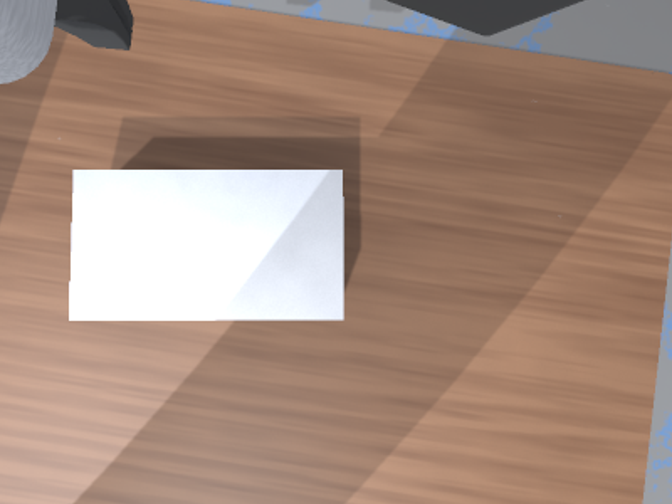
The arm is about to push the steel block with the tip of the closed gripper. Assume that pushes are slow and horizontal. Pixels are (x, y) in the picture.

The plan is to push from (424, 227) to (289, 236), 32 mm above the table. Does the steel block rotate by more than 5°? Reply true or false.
false
